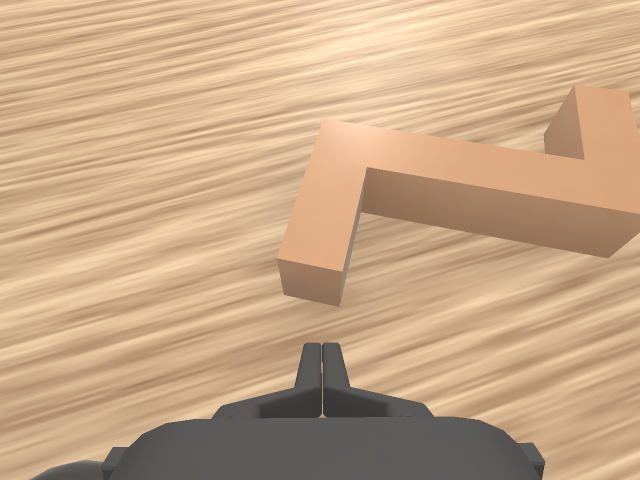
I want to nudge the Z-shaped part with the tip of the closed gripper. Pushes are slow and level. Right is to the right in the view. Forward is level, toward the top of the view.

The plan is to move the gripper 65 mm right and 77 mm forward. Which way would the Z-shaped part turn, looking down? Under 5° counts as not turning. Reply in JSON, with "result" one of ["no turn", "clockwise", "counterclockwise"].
{"result": "no turn"}

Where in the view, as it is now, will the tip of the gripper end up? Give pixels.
[475, 176]

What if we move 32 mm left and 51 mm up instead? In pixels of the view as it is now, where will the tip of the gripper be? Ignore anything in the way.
[178, 291]
